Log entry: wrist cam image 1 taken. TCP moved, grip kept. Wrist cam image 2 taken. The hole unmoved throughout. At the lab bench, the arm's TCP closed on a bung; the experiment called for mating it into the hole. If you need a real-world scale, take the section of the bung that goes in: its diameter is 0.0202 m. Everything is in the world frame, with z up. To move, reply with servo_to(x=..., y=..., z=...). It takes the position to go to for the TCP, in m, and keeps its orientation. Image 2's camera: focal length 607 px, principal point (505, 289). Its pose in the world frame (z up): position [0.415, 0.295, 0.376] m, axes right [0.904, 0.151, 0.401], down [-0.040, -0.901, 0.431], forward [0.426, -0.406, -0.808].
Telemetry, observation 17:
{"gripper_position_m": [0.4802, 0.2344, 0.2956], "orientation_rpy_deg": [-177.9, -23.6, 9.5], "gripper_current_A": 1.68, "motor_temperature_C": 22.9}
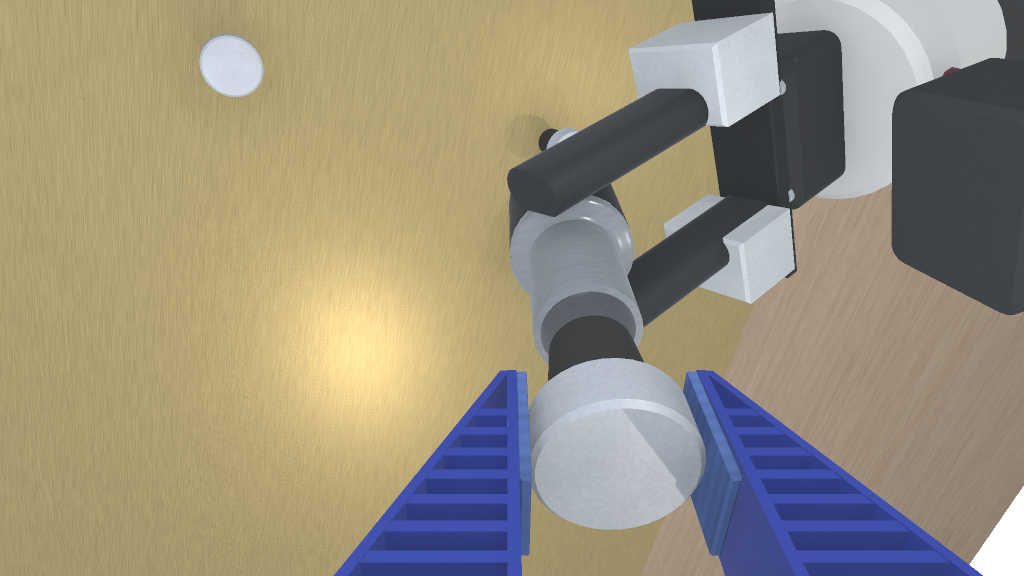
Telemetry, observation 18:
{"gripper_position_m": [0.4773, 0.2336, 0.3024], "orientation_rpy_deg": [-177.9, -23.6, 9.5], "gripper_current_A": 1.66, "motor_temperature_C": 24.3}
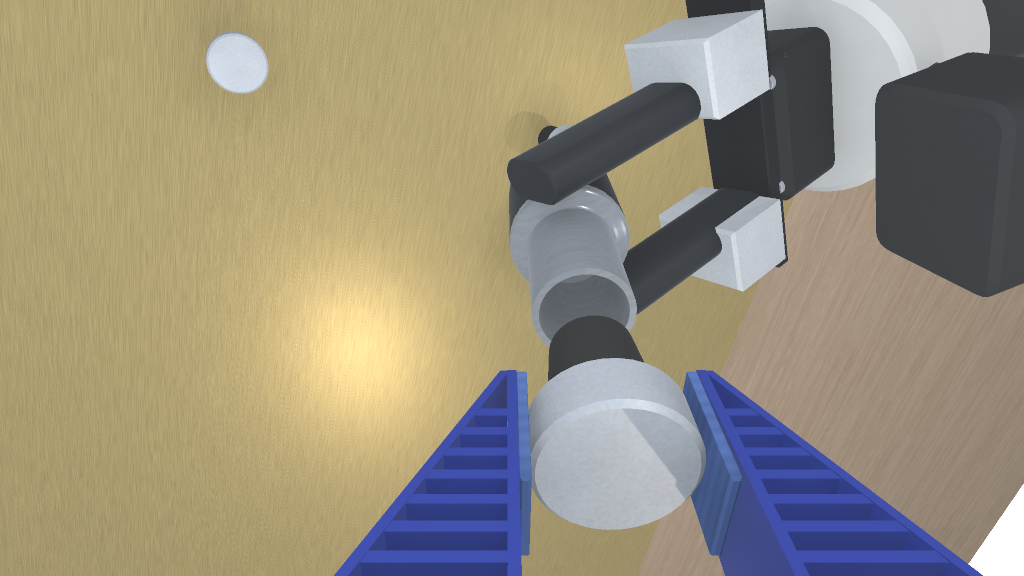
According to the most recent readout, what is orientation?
[-177.9, -23.6, 9.5]

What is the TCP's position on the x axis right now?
0.4773
